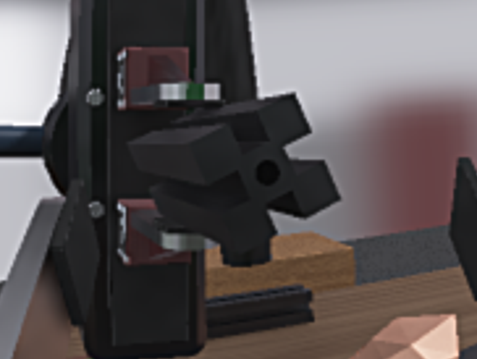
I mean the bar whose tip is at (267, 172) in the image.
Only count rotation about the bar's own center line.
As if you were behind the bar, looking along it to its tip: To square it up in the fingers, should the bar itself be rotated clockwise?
No
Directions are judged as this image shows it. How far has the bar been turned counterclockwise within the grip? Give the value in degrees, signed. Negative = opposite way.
24.7
